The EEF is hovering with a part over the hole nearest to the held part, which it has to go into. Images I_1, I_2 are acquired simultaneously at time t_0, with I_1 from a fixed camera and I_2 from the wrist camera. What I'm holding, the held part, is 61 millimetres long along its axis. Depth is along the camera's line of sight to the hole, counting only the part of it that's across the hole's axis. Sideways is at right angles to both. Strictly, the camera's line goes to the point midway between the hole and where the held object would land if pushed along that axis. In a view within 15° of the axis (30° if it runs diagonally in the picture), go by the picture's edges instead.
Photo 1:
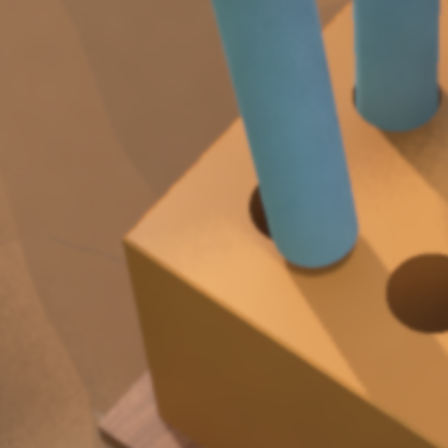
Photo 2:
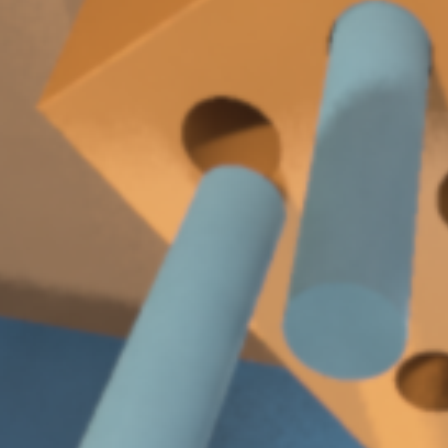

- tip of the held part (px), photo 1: (315, 229)
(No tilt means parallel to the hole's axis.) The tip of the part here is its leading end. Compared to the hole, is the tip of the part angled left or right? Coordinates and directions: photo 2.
Right.
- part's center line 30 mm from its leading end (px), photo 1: (271, 32)
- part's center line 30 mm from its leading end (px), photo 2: (154, 425)
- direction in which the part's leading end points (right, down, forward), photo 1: [0.07, 0.52, 0.85]
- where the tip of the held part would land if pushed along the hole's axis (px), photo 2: (245, 191)
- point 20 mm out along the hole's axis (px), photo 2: (196, 281)
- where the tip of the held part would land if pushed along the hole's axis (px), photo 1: (316, 244)
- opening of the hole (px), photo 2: (231, 143)
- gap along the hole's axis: 2.5 mm
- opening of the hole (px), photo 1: (295, 205)
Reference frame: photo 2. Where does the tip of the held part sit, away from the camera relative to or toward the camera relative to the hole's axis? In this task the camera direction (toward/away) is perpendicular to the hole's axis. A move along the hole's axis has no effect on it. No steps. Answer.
away
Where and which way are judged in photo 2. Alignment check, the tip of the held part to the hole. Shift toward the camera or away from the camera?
toward
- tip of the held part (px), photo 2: (241, 207)
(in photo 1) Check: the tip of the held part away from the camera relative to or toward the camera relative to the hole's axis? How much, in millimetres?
toward, 4.6 mm
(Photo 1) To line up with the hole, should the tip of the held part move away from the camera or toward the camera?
away
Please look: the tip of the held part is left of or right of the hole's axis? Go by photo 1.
right
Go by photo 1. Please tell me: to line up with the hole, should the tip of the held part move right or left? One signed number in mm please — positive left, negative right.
1.8
